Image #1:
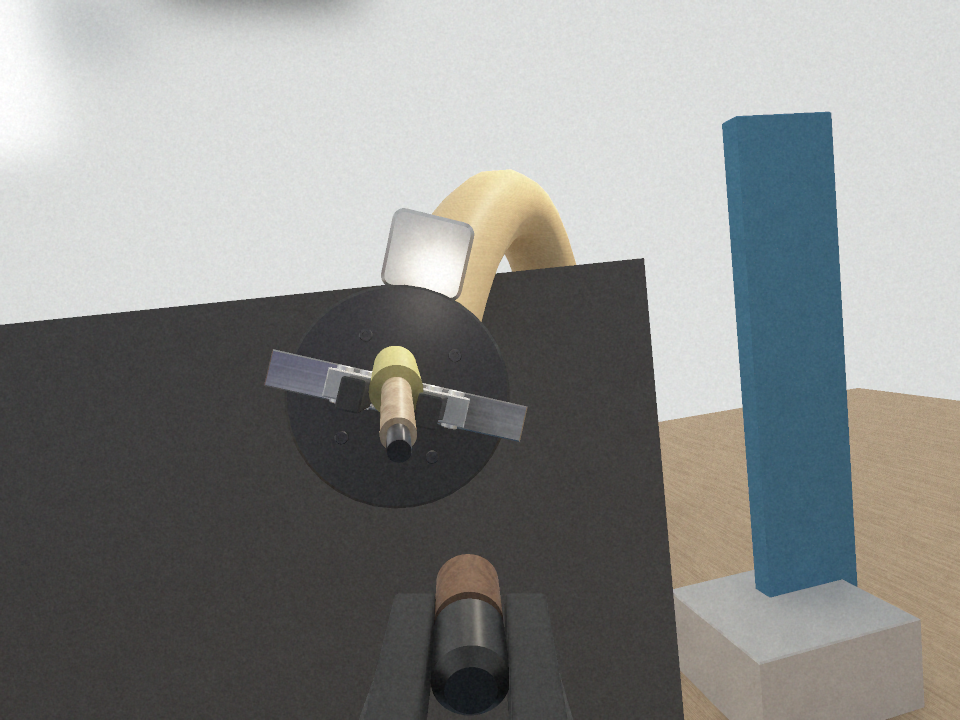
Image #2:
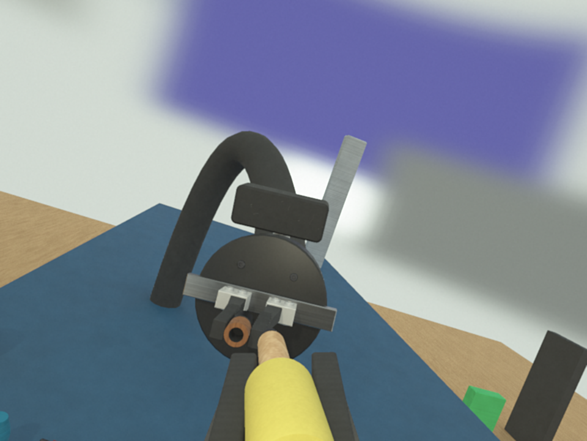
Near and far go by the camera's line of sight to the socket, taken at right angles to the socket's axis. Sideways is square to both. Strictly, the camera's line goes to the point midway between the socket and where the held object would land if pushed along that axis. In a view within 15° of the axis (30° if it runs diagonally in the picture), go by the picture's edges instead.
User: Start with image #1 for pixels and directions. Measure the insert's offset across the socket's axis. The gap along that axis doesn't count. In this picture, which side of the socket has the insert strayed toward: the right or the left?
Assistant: It has strayed toward the left.
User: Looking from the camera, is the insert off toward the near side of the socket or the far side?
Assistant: Near side
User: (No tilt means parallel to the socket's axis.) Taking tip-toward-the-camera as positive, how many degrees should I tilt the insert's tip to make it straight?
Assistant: 2 degrees
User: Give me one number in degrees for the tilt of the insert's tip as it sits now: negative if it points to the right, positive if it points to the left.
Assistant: -6°
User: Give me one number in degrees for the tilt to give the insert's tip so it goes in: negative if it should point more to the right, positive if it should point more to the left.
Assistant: +6°
